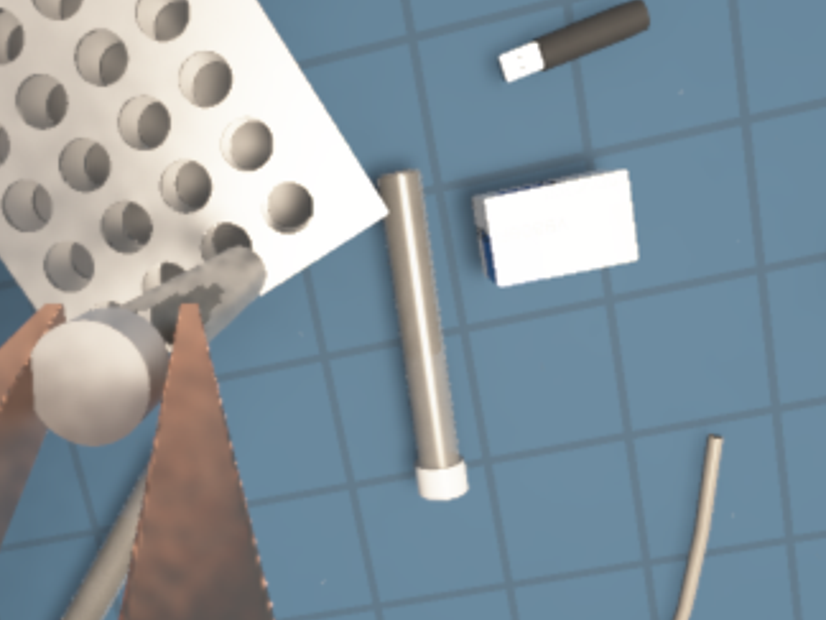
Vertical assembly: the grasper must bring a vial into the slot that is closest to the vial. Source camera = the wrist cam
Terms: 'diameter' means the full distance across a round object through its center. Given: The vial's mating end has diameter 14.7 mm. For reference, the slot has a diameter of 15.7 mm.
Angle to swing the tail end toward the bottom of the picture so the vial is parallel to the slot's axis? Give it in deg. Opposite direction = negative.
0
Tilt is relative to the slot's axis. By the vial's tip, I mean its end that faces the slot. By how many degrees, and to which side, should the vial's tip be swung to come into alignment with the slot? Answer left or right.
5 degrees, left
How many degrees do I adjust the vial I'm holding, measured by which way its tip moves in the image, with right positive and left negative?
-5°
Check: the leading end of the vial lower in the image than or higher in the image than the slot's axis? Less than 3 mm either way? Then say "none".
Lower
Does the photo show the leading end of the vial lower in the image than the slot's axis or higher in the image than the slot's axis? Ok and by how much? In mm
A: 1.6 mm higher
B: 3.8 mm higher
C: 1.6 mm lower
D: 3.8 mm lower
D
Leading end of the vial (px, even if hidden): [240, 274]
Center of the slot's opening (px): [226, 248]
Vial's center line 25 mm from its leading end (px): [221, 287]
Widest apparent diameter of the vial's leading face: 50 px
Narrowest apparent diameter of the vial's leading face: 48 px
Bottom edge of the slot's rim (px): [226, 275]
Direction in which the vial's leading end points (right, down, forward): [0.18, -0.22, 0.96]
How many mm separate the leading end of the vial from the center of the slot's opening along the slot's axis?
Hard to tell when looking along the axis: about 12 to 38 mm. A look from the side would help.
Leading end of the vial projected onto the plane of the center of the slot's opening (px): [248, 262]
